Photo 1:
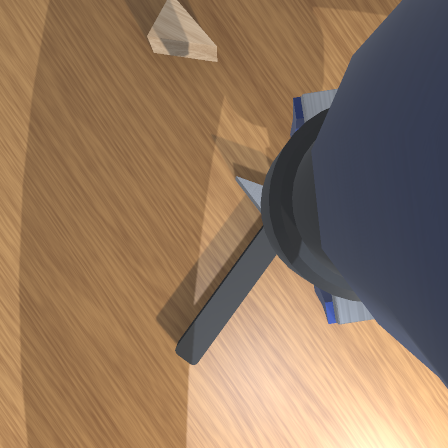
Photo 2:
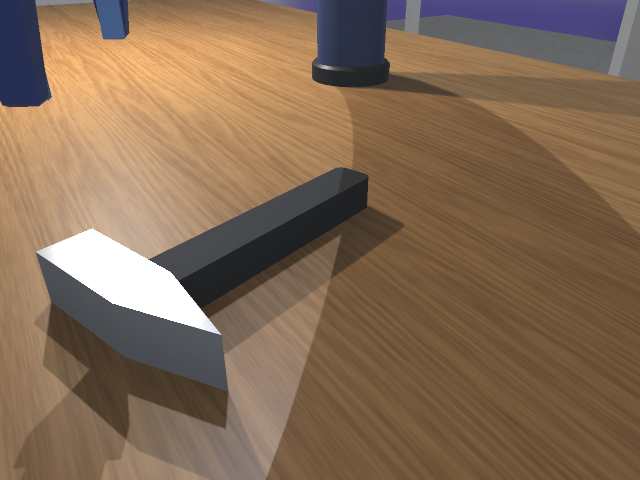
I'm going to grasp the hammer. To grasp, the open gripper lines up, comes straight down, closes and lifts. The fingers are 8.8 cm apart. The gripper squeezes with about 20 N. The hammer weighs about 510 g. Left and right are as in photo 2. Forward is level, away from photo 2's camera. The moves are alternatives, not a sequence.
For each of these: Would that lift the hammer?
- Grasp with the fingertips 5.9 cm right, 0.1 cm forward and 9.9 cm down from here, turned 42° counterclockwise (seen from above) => No
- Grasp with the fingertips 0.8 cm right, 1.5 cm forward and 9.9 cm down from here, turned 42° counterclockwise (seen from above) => Yes
